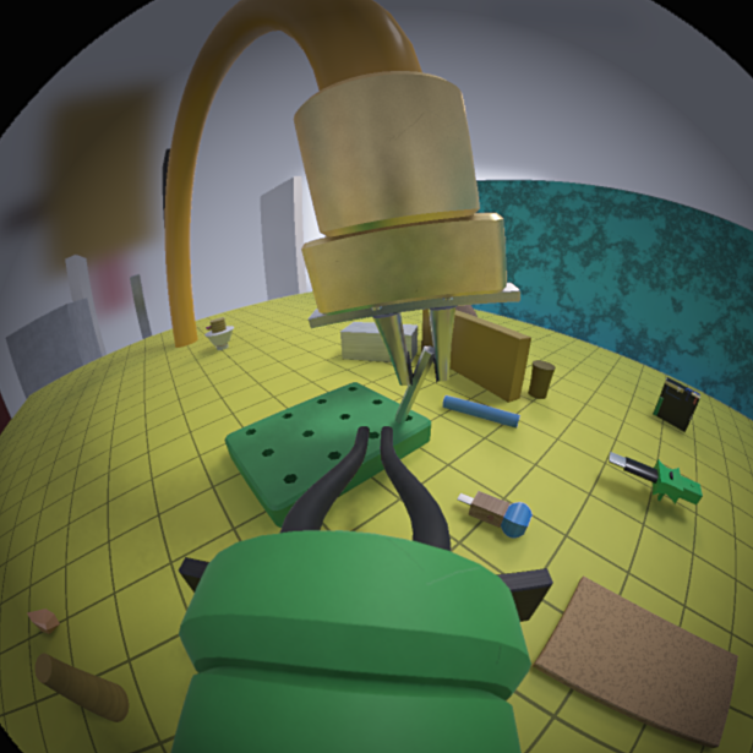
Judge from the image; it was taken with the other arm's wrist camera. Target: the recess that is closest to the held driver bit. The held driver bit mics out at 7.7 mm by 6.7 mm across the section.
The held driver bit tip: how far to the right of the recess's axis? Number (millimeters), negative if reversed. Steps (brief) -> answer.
Tip at (399, 420), recess at (406, 417)
Gap along the axis ≈ 1.5 mm
Pushed straight in, it lands at (399, 421)
Its miss has a component of 7.4 px to the left
Scale that way ≈ 1.51 px/mm
Offset = 7.4 / 1.51 = 4.9 mm
So: -4.9

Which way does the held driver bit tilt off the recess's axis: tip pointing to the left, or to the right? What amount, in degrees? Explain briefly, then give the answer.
Tip at (399, 420)
50 mm back along its center line: (426, 359)
If it were straight, that would be at (399, 346)
The difference has a component of 26.1 px to the right
At about 1.79 px/mm, that's 26.1 / 1.79 = 14.6 mm
Its upper end leans asin(14.6 / 50) = 17° that way, so its tip points to the left
So: left, 17 degrees

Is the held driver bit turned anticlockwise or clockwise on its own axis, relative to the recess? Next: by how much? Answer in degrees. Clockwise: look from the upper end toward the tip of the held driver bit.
Hard to tell from this view: somewhere between 22 degrees clockwise and 25 degrees anticlockwise. I'd look again from closer, or from another side.

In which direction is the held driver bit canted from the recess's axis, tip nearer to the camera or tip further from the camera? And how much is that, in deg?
further, 14 degrees

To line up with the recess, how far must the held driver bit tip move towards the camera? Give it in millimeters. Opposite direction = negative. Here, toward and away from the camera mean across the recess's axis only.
-5.0

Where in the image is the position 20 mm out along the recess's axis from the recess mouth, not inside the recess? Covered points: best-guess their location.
(407, 391)
